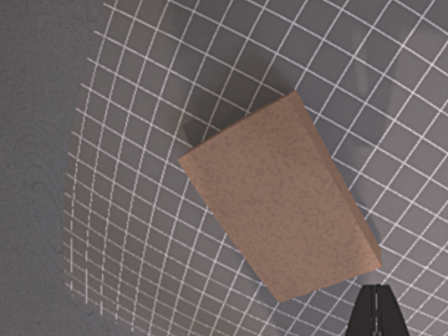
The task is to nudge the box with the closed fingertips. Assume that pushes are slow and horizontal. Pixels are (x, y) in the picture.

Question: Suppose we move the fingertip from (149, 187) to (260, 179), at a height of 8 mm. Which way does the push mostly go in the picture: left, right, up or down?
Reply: right

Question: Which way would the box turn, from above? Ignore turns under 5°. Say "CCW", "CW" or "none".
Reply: CW
